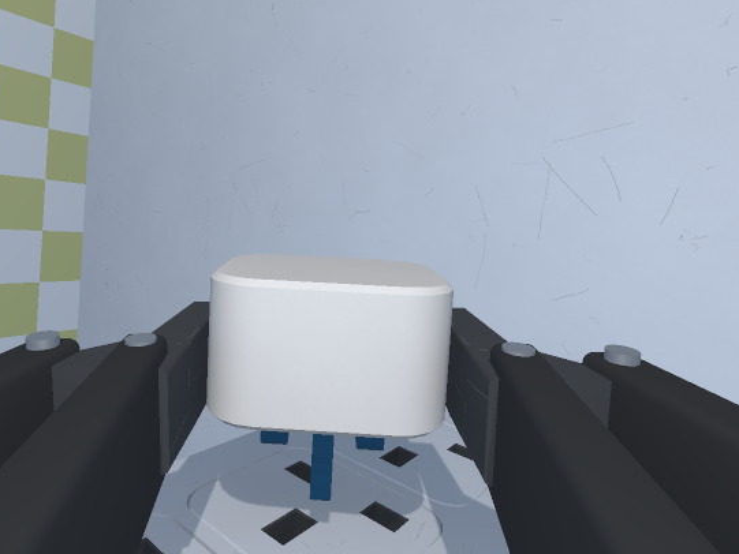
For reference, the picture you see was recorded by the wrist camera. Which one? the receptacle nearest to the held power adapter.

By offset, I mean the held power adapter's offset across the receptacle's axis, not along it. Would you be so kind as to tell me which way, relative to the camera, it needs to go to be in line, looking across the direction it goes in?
Toward the camera
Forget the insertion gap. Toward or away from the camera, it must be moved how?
Toward the camera
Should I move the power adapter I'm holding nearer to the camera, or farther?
I should move it nearer.
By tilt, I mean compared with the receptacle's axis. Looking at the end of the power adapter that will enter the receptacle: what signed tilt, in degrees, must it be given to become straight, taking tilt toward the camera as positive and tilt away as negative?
3°
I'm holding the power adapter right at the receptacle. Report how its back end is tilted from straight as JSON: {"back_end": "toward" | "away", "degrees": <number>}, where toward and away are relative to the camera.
{"back_end": "toward", "degrees": 3}
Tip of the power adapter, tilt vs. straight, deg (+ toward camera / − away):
-3°
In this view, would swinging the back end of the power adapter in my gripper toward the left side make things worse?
Yes
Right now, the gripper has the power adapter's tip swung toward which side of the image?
Right
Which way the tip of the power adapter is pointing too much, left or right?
It points too much to the right.
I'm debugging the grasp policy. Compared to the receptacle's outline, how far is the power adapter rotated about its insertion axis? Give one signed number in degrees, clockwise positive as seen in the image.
-39°
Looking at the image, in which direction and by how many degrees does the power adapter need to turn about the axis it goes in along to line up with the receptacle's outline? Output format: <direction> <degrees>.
clockwise 39
